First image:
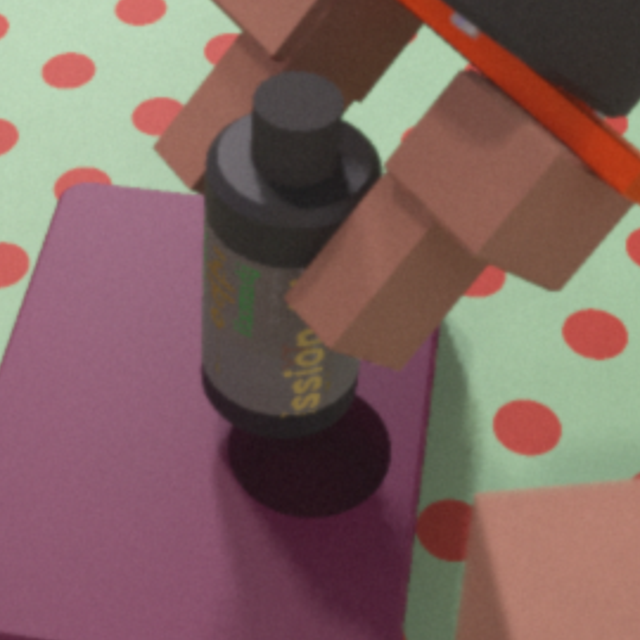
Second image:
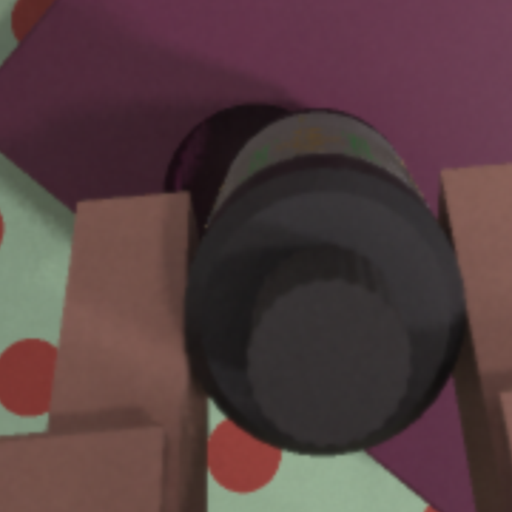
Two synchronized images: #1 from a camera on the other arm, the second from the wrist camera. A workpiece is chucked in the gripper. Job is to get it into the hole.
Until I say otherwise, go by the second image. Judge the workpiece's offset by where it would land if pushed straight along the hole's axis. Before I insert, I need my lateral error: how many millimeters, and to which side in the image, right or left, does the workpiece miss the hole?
10.3 mm, right

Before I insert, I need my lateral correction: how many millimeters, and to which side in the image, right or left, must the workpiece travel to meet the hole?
10.3 mm, left

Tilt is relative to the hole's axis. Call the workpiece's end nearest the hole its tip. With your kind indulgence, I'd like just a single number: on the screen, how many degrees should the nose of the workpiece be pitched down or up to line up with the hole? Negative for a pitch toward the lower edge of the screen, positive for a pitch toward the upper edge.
-4°

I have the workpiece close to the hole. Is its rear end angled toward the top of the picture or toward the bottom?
Bottom
